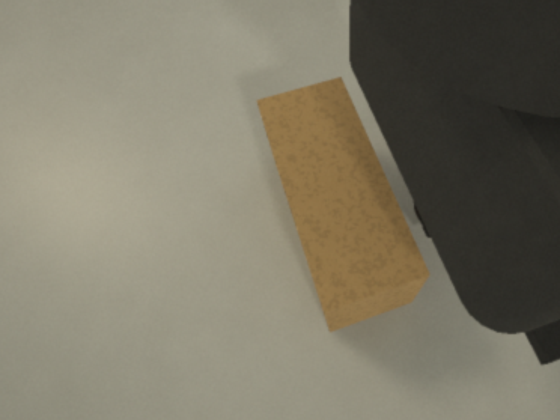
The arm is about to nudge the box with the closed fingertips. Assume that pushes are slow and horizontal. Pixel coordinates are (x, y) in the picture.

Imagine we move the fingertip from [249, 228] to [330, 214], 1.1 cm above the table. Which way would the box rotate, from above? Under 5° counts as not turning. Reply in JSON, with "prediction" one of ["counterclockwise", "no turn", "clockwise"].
{"prediction": "no turn"}
